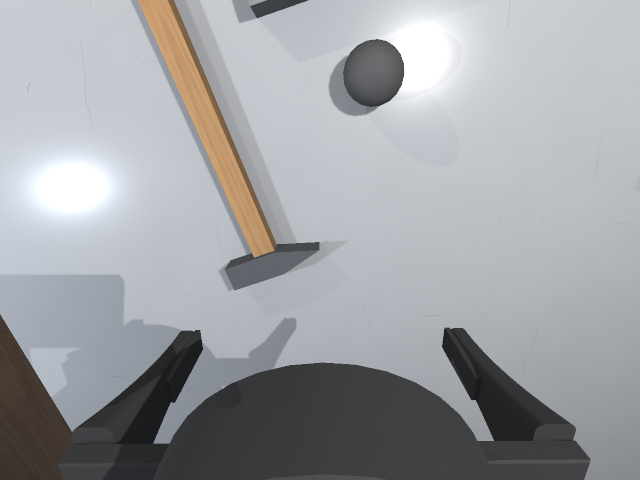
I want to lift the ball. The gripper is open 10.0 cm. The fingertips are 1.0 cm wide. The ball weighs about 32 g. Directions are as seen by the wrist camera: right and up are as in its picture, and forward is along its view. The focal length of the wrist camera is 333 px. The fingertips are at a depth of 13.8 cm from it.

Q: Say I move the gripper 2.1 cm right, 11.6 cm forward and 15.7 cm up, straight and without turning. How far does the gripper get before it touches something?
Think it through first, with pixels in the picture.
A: Path of the gripper's tip: (322, 338) to (348, 87)
Height above the table: 19.2 cm to 3.1 cm
Nothing is in the way.
Answer: All the way
